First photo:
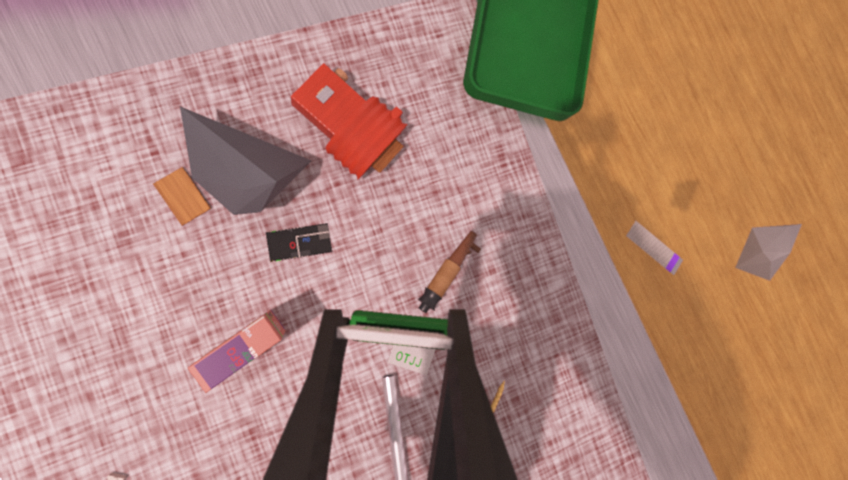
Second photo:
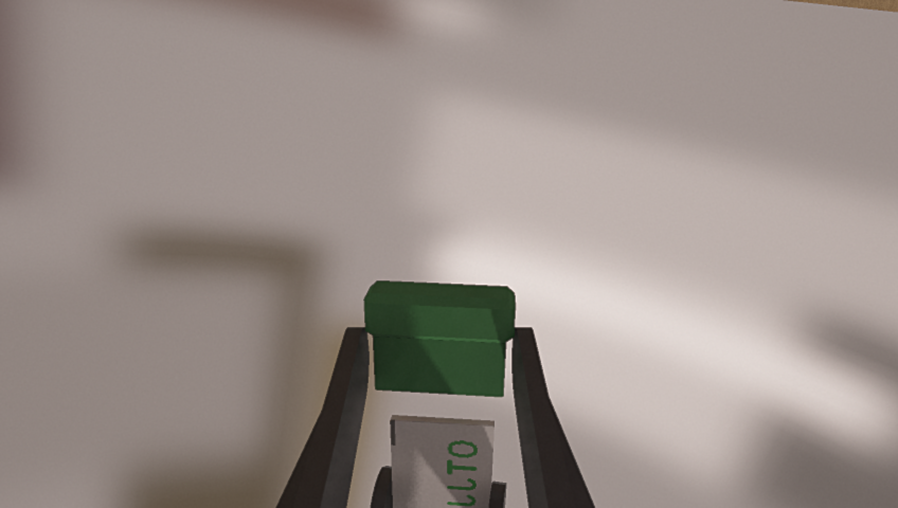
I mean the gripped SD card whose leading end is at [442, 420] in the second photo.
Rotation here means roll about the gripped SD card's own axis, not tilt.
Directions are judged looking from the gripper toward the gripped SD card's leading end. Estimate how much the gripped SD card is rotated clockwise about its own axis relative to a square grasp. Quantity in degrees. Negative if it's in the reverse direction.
6

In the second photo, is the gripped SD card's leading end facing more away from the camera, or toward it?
toward

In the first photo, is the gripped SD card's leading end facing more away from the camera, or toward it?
away

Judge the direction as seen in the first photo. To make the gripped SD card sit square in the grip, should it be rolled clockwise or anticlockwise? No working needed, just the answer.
anticlockwise

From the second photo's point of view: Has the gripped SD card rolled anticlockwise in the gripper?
yes
